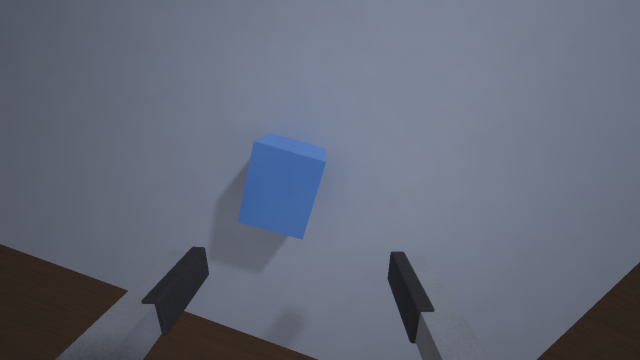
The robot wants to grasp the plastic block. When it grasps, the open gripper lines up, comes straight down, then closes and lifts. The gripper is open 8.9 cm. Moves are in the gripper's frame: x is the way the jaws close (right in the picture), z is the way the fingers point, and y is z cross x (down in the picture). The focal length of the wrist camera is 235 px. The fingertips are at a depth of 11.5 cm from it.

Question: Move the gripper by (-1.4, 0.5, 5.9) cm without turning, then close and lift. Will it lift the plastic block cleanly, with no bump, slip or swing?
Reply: No.
